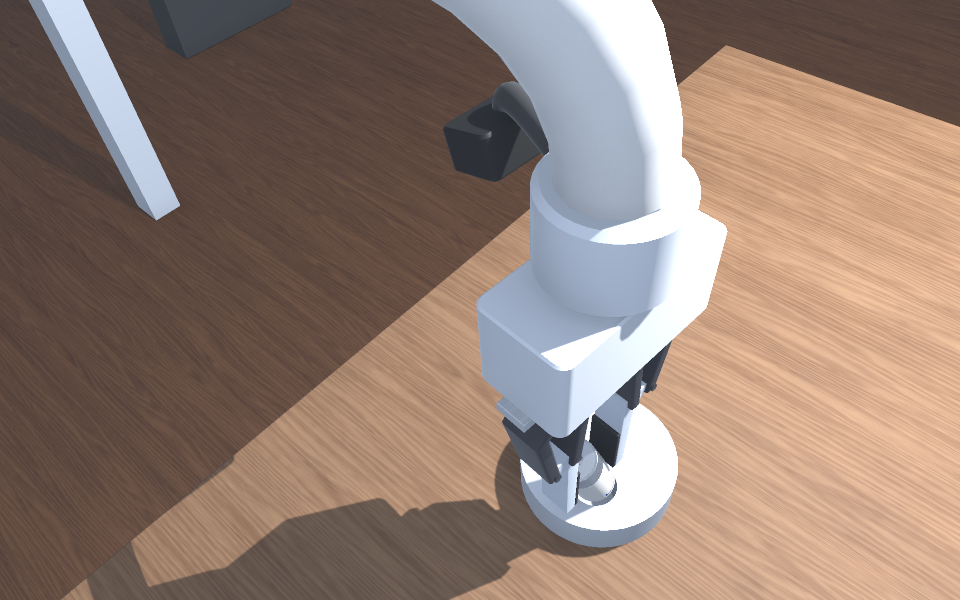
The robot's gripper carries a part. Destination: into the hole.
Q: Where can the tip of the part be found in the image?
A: [593, 480]
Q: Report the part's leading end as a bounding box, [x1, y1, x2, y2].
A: [573, 460, 614, 501]
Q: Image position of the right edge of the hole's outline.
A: [617, 488]
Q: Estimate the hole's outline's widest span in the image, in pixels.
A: 46
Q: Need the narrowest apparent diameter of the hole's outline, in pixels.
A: 40
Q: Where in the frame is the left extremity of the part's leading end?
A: [573, 478]
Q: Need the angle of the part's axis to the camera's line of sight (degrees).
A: 18
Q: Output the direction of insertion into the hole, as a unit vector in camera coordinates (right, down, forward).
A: [0.05, 0.66, 0.75]
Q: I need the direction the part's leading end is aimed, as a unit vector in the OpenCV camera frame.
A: [0.34, 0.44, 0.83]
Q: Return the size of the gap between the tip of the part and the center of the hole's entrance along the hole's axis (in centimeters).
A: 0.69
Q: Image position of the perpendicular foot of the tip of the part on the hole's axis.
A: [595, 479]
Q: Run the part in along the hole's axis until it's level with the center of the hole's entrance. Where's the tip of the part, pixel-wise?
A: [593, 485]
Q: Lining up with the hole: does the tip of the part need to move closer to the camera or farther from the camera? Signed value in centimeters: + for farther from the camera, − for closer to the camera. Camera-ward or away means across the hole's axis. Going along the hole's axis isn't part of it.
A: 0.08
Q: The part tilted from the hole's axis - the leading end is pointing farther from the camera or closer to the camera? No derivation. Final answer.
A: Farther
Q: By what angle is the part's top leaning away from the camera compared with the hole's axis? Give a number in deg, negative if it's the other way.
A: -16
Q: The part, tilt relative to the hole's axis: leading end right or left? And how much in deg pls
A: 14° right
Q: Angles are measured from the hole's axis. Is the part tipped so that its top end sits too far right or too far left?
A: left
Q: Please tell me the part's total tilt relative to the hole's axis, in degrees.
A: 21
